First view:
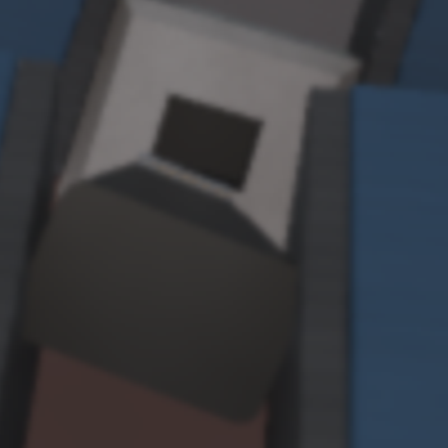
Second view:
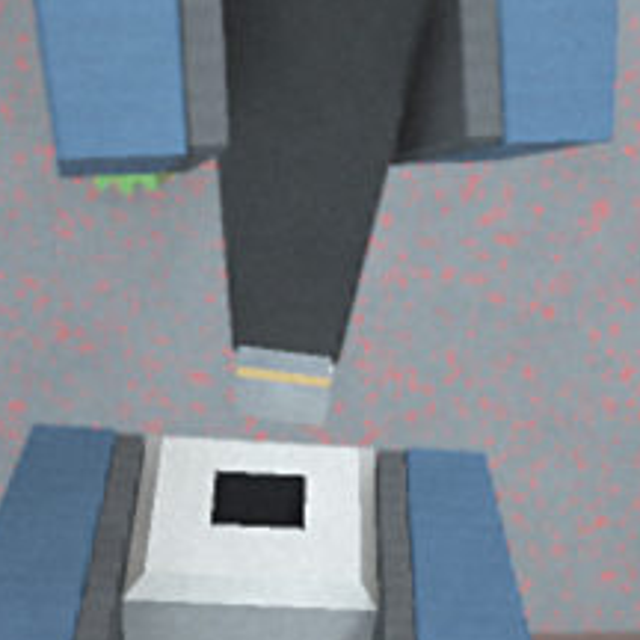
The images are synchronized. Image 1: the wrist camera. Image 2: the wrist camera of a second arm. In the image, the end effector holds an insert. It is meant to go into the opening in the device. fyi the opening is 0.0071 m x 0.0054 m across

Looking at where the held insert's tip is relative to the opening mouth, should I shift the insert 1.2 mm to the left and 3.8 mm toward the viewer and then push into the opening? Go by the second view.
No. Roll the insert 5.7 deg anticlockwise, as seen from its tail end. Then make that move, and guide it straight in.
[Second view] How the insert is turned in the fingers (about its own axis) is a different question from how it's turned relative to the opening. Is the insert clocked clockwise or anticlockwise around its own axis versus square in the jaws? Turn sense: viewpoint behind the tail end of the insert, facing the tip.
Clockwise
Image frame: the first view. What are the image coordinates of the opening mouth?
(205, 143)
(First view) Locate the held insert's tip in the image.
(171, 202)
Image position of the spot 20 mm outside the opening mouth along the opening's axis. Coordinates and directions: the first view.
(206, 176)
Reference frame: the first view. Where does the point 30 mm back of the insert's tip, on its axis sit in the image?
(163, 279)
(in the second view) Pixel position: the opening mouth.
(259, 499)
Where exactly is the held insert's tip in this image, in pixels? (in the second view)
(283, 399)
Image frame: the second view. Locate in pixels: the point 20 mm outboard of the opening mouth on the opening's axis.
(274, 302)
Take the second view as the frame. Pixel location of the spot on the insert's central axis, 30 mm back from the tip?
(314, 47)
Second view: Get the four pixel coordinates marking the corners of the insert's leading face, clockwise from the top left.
(244, 371), (330, 382), (323, 428), (234, 416)
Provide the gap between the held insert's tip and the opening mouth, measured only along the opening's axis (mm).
7.1 mm
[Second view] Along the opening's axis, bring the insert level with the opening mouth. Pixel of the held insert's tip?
(277, 463)
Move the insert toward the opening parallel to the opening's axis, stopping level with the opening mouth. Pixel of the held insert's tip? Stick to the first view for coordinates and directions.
(172, 189)
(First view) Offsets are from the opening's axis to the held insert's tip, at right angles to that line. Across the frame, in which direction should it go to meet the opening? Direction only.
right
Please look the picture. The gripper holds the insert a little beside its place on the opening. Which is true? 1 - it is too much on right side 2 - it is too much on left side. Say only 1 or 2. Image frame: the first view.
2
